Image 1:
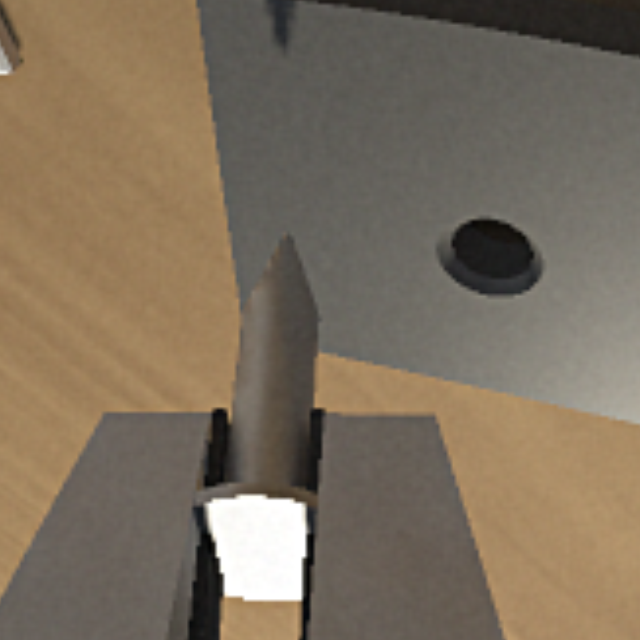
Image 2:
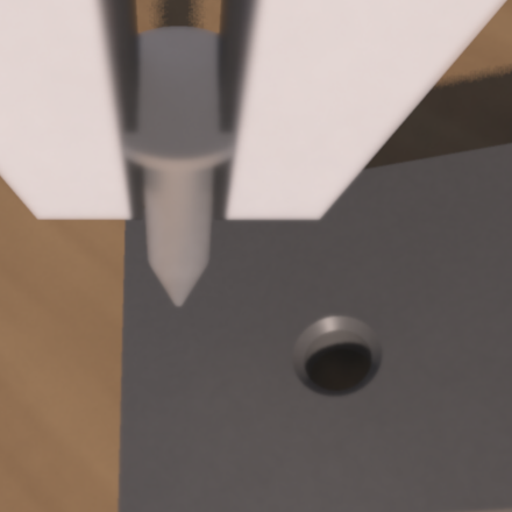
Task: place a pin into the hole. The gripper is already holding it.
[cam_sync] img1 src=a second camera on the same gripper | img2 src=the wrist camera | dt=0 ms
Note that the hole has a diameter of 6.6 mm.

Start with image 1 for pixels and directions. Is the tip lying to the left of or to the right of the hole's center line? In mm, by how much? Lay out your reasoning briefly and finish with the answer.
Tip at [287, 237], hole at [489, 258]
Gap along the axis ≈ 6.4 mm
Pushed straight in, it lands at [315, 181]
Its miss has a component of 191.0 px left
Scale that way ≈ 12.92 px/mm
Offset = 191.0 / 12.92 = 14.8 mm
So: Left, 14.8 mm
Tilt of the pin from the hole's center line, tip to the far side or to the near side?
Far side
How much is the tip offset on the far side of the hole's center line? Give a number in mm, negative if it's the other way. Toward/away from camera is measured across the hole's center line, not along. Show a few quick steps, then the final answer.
Image 1: tip at [287, 237], hole at [489, 258]
Image 2: tip at [178, 302], hole at [336, 355]
Let g be the gap along the axis, d the offset away from image 1's camera, and s the offset to the right in image 1
s ≈ -14.8 mm
In image 1 it looks 2.9 mm out along the axis: 0.72 g + 0.69 d + 0.08 s = 2.9
In image 2 it looks 8.4 mm out along the axis: 0.44 g - 0.83 d - 0.34 s = 8.4
Solving: g = 6.3 mm, d = -0.7 mm
So: -0.7
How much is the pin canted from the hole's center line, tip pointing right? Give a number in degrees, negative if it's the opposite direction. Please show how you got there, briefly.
Tip at [287, 237]
20 mm back along its center line: [269, 458]
If it were straight, that would be at [186, 452]
The difference has a component of 80.3 px right
At about 15.77 px/mm, that's 80.3 / 15.77 = 5.1 mm
Its tail end leans asin(5.1 / 20) = 15° that way, so its tip points left
So: -15
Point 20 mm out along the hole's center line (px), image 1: [424, 462]
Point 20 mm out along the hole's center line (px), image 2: [310, 242]
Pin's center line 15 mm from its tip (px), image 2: [178, 204]
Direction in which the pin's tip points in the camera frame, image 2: [0.00, 0.41, 0.91]
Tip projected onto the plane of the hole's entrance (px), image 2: [195, 332]
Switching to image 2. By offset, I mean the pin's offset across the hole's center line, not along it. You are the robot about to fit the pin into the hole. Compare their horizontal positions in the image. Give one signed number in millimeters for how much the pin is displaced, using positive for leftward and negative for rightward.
+12.1 mm
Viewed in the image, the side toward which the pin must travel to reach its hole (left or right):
Right
